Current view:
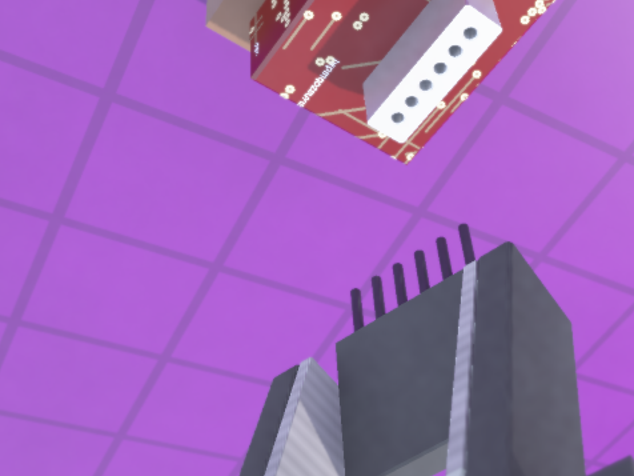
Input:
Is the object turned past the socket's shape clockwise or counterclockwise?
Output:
clockwise

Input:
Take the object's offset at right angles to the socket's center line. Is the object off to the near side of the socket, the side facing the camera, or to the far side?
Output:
far

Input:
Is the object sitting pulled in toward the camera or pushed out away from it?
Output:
Pushed out away from the camera, 5.8 mm.

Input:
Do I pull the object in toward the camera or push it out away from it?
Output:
Pull it in toward the camera, 5.8 mm.

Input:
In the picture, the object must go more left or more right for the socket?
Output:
More right

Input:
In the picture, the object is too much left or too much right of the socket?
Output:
Too much left

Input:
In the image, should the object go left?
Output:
No
